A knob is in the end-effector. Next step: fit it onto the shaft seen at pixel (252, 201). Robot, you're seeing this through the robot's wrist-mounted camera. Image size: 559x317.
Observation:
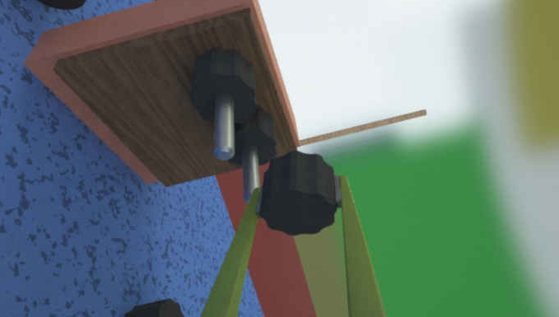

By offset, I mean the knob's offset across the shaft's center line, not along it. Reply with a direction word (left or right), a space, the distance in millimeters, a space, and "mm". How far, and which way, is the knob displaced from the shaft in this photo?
right 22 mm

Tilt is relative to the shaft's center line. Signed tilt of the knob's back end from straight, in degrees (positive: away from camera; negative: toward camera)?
-3.2°

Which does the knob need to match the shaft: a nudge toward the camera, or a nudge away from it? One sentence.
It needs a nudge away from the camera.

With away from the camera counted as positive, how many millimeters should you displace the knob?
22 mm

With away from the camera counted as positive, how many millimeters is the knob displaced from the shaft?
-22 mm

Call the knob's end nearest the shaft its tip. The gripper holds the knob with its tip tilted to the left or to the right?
The tip is tilted to the right.

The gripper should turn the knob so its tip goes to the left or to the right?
So the tip goes to the left.
